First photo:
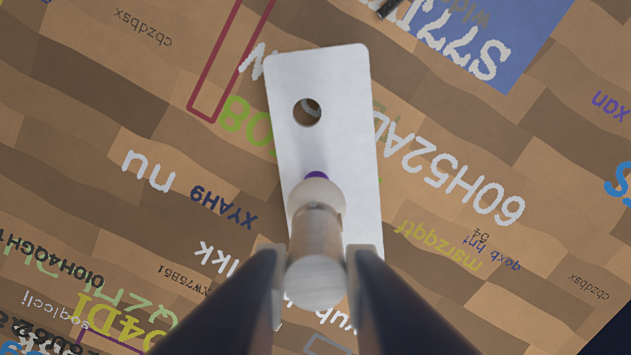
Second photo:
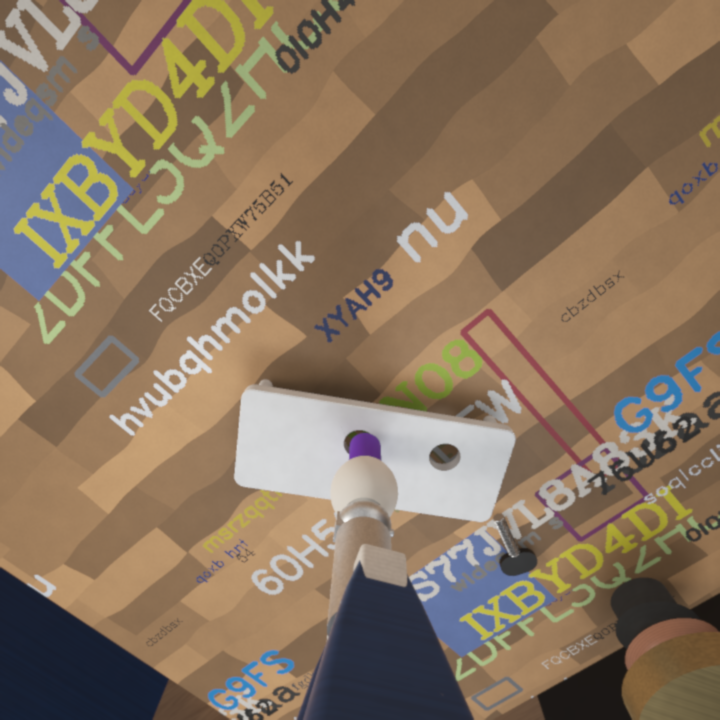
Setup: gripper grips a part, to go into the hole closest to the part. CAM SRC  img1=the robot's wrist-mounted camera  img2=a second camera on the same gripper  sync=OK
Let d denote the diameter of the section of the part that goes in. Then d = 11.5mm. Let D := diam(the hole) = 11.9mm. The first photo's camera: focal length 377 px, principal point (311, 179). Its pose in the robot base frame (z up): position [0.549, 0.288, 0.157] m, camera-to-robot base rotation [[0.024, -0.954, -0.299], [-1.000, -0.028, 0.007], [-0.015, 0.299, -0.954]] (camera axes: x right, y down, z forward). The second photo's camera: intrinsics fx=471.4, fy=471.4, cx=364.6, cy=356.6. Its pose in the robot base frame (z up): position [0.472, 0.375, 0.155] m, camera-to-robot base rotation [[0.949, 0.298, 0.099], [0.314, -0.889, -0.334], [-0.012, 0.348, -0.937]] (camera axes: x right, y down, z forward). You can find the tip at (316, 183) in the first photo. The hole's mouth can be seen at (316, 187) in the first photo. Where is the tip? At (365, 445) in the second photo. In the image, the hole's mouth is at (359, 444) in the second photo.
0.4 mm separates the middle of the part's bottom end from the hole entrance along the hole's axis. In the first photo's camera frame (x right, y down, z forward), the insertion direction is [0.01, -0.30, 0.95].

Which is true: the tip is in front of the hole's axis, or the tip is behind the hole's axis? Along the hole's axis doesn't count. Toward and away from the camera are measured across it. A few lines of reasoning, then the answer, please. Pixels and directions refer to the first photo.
The first photo: tip at (316, 183), hole at (316, 187)
The second photo: tip at (365, 445), hole at (359, 444)
Let g be the gap along the axis, d the offset away from the first photo's camera, and s the offset to the right in the first photo
s ≈ -0.1 mm
In the first photo it looks -2.0 mm out along the axis: 0.32 g + 0.95 d = -2.0
In the second photo it looks 0.6 mm out along the axis: 0.51 g - 0.22 d + 0.83 s = 0.6
Solving: g = 0.4 mm, d = -2.2 mm
=> In front
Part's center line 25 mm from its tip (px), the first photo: (316, 204)
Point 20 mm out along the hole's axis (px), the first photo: (316, 204)
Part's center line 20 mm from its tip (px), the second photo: (364, 477)
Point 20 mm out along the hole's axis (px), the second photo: (358, 475)
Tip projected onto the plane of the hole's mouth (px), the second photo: (365, 445)
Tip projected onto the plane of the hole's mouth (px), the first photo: (316, 182)
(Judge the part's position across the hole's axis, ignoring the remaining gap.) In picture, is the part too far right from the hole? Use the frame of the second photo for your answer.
Yes
